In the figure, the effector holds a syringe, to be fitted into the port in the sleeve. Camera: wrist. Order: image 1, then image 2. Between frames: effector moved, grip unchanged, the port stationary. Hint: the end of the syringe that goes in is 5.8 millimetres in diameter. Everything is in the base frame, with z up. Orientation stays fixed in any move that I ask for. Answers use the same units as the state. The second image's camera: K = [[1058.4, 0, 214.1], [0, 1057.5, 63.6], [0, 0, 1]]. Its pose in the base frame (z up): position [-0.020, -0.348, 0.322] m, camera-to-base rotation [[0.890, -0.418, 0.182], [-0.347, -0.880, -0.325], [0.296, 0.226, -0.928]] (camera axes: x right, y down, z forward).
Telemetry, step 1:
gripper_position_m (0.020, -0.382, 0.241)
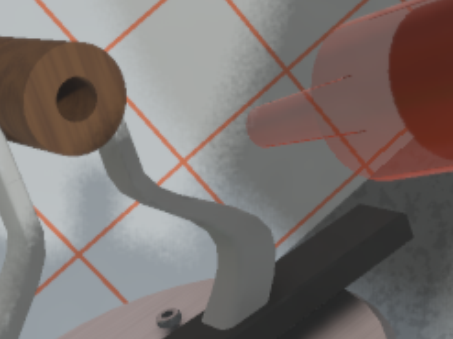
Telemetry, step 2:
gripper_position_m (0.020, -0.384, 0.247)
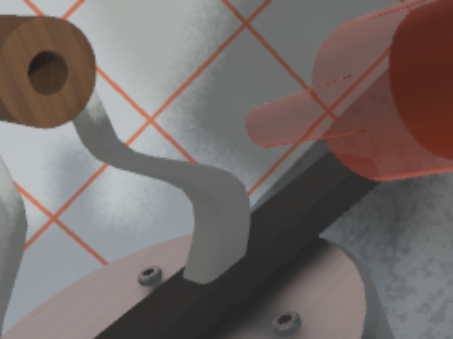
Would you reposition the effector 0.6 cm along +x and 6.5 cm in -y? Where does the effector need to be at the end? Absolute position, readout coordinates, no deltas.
(0.026, -0.449, 0.247)

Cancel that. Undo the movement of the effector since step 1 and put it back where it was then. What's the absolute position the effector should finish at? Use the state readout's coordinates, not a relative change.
(0.020, -0.382, 0.241)
